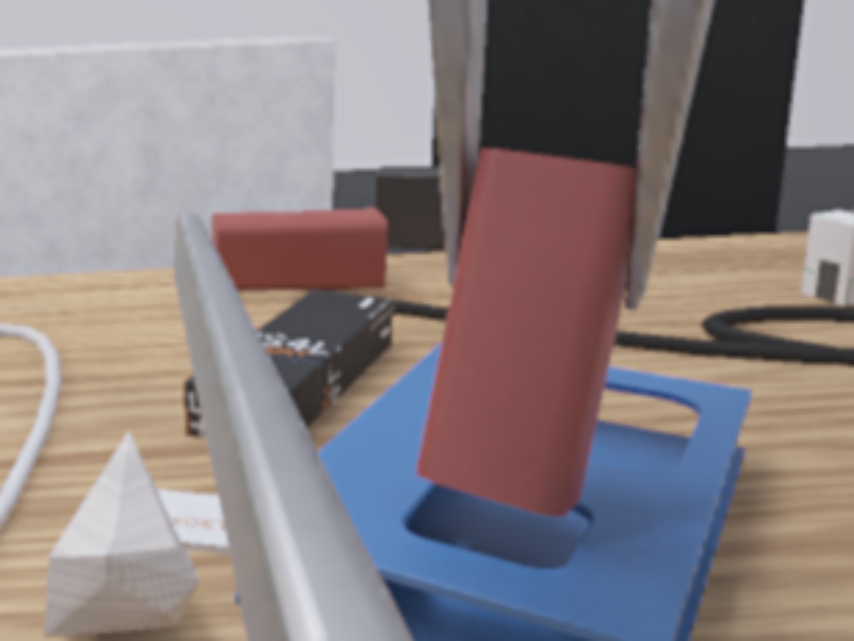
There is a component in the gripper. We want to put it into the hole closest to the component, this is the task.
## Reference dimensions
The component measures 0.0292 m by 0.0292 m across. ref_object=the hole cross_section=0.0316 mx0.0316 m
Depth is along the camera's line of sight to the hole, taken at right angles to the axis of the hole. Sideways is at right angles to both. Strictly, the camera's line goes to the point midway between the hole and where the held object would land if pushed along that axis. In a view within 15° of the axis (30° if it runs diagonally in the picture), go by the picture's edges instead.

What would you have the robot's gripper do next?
Swing the component's top 7° left and 13° towards the camera, pivoting on its tip. Move the component 3.7 mm towards the camera. Then slide it straight in.
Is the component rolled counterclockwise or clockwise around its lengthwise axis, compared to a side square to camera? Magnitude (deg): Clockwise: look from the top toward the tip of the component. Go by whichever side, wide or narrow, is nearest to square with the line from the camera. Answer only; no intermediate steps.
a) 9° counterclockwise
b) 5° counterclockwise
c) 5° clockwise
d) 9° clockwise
d
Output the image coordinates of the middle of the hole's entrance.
[497, 517]
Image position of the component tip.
[498, 485]
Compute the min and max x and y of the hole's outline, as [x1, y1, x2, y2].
[395, 471, 596, 574]
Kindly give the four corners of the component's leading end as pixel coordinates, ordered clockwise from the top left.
[409, 474], [445, 456], [583, 495], [560, 520]
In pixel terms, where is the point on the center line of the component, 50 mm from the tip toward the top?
[547, 250]
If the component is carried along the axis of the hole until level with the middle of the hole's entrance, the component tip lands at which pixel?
[496, 509]
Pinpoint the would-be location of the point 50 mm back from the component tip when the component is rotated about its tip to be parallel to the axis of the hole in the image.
[513, 254]
